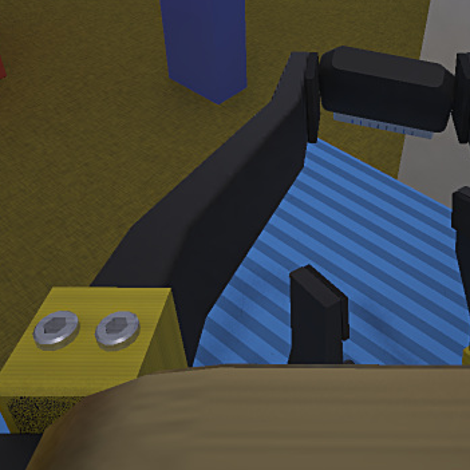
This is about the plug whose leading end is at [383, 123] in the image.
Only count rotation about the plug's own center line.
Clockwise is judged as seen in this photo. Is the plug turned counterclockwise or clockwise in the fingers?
Clockwise
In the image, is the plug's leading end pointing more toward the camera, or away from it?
Away
